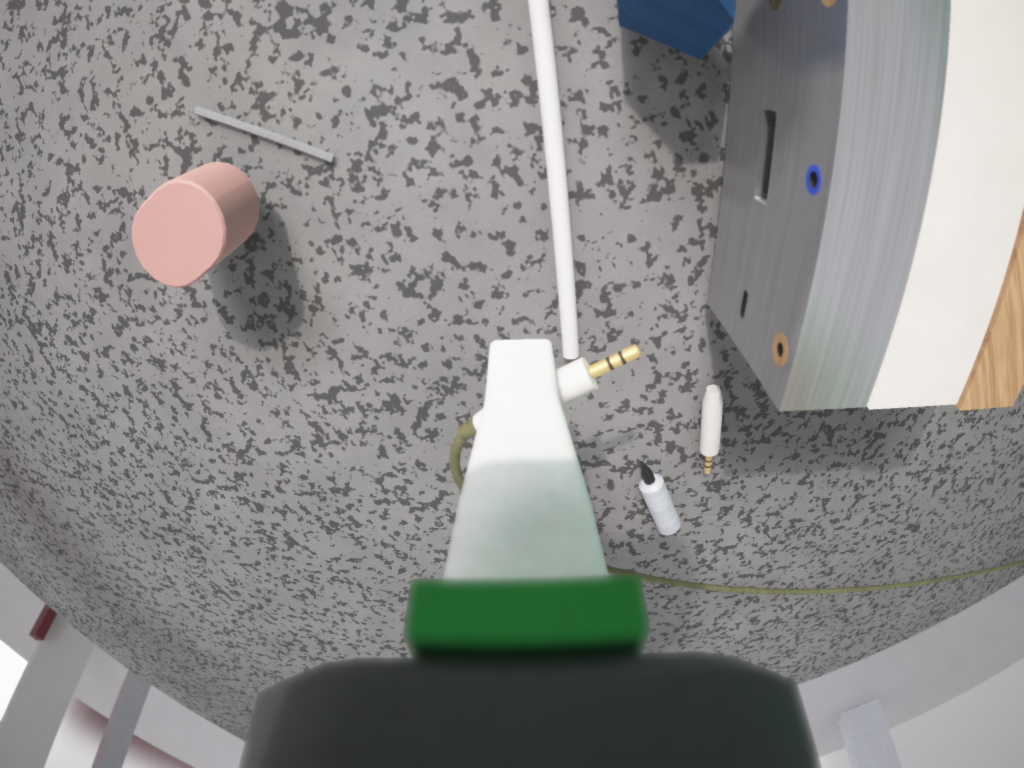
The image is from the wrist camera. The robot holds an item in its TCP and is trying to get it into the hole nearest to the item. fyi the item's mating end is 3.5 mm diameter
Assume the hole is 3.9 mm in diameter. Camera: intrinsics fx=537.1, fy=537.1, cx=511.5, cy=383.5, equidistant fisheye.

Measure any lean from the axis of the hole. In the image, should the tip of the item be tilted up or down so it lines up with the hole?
down

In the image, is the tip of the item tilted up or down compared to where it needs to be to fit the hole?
up

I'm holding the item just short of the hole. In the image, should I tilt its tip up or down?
Down

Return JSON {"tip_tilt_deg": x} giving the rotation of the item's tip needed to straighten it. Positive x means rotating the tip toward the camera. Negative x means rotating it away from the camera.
{"tip_tilt_deg": -17}

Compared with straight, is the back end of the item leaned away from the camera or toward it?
Away from the camera
